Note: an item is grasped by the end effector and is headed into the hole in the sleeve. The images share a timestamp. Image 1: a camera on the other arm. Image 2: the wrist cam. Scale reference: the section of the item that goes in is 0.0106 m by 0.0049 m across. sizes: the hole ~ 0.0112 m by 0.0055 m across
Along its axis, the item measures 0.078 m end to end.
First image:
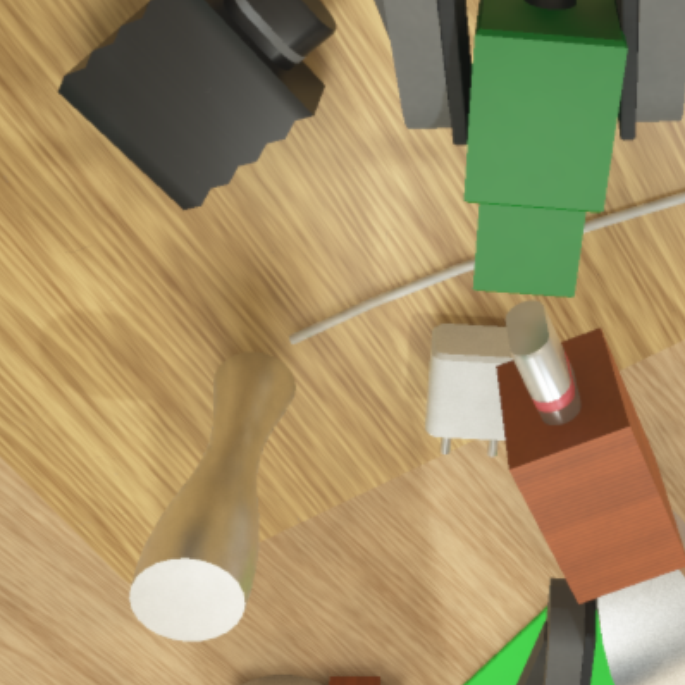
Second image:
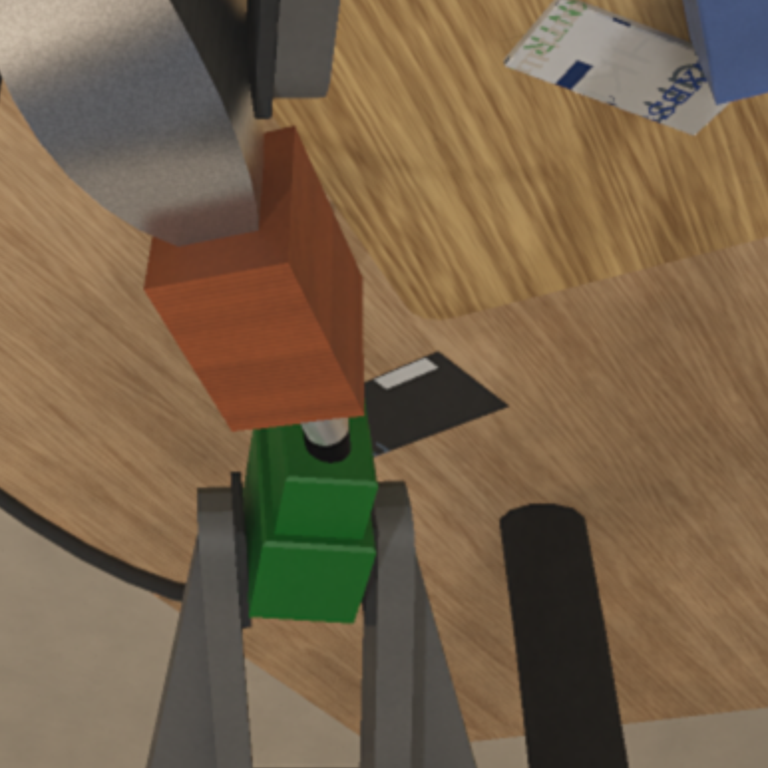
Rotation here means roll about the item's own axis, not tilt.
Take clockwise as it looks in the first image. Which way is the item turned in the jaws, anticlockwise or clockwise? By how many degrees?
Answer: Anticlockwise, 8°
